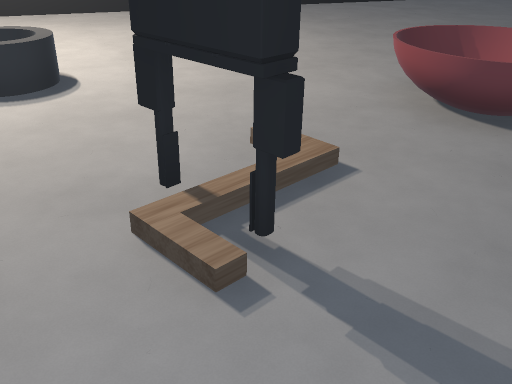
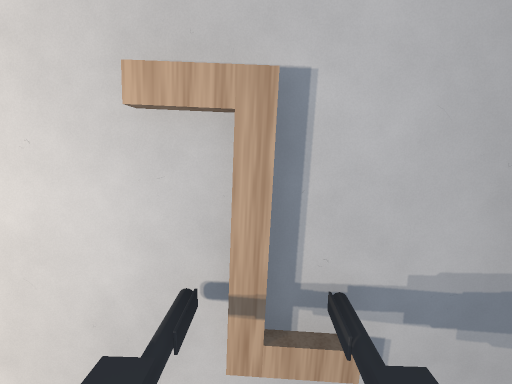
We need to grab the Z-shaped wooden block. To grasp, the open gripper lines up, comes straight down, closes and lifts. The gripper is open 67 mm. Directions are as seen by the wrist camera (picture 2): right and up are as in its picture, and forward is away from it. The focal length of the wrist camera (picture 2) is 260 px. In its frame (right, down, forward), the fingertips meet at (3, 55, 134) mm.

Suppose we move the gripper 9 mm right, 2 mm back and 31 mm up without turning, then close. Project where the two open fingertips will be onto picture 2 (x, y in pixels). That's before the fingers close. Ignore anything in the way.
(214, 237) and (347, 240)

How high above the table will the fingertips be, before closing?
5 mm

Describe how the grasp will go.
It's held firmly, and lifts cleanly.
